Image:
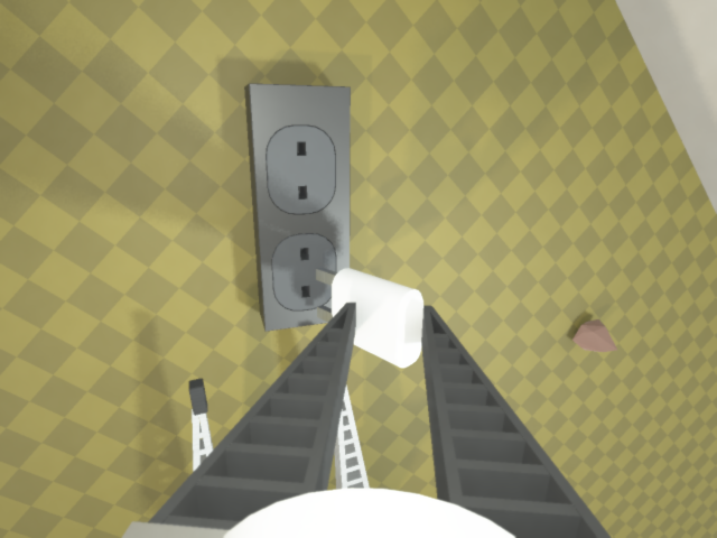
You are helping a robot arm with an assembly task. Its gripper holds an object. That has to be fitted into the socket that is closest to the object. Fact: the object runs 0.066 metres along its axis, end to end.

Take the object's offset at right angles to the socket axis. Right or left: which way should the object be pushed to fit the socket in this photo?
It should be pushed to the left.

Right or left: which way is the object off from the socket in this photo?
It's off to the right.

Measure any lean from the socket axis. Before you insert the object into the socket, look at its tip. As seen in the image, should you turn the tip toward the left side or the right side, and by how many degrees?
The right side, 26 degrees

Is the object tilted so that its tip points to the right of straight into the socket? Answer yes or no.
no

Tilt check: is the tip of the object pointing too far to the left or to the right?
left

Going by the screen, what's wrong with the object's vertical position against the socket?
It's low

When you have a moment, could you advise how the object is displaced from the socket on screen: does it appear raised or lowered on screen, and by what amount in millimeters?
Lowered, 9.1 mm
